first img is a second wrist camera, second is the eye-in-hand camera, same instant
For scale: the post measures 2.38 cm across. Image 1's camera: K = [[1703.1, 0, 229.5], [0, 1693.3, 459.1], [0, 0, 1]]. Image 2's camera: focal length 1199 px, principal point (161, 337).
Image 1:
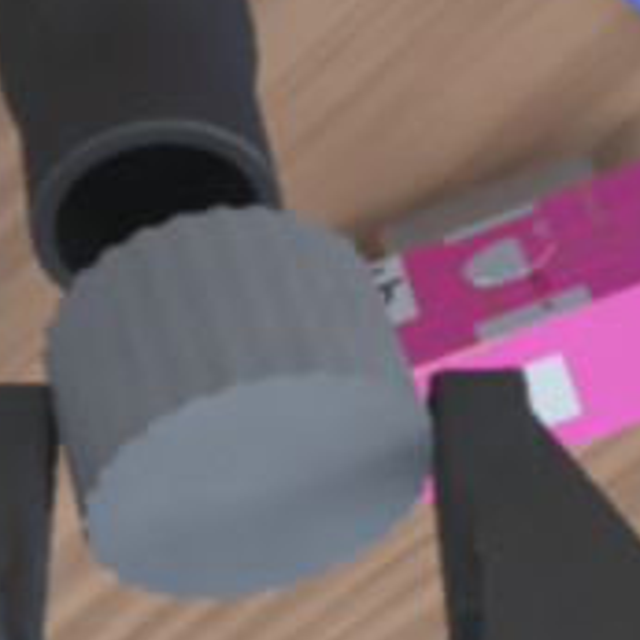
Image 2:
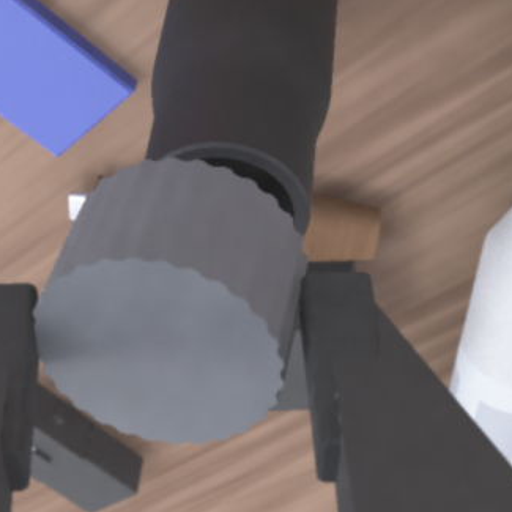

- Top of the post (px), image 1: (158, 227)
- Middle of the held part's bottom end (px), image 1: (210, 331)
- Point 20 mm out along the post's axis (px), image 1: (186, 379)
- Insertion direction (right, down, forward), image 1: [-0.15, -0.74, 0.66]
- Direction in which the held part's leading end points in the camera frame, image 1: [-0.24, -0.77, 0.59]
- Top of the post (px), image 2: (222, 212)
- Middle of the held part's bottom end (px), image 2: (189, 255)
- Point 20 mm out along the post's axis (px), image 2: (206, 321)
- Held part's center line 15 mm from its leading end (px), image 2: (162, 336)
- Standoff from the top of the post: 11.6 mm
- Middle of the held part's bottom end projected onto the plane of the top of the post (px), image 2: (199, 194)
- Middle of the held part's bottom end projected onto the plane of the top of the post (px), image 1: (193, 247)
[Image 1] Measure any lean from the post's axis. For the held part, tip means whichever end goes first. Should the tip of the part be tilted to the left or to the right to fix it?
The tip should be tilted to the right.
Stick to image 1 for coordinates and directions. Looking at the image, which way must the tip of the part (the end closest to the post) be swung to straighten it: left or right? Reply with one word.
right
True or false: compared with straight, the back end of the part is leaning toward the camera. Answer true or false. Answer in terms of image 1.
false
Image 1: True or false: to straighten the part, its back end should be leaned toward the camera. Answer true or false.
true
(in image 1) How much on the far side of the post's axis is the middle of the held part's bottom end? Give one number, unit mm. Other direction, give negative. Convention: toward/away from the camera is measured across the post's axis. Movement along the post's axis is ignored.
3.2
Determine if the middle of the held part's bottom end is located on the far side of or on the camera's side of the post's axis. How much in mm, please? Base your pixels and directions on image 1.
Far side, 3.2 mm
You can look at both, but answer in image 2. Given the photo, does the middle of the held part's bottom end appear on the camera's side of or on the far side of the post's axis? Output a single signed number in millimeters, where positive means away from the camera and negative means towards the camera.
-2.6
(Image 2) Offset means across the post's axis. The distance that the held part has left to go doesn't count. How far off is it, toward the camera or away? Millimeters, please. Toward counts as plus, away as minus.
+2.6 mm
